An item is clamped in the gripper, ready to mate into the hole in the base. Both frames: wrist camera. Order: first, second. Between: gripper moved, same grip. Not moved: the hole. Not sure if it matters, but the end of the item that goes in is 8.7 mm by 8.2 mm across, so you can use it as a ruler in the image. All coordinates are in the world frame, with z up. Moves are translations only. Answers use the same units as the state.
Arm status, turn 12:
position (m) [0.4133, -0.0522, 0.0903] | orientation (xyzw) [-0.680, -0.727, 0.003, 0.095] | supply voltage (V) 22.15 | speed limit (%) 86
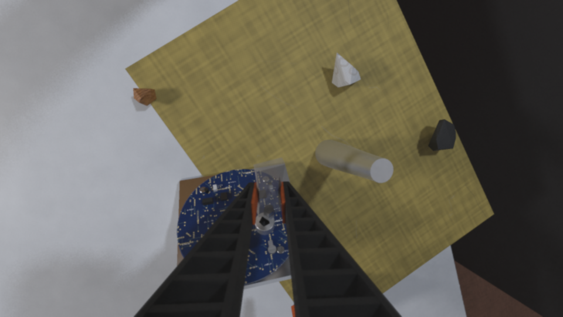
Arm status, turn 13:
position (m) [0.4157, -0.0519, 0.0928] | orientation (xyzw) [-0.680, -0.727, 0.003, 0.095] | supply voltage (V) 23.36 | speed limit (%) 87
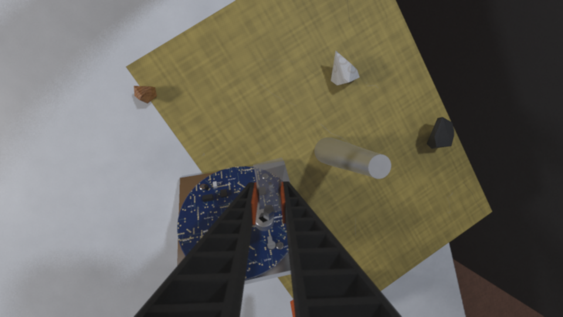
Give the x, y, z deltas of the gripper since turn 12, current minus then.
[0.0024, 0.0003, 0.0025]
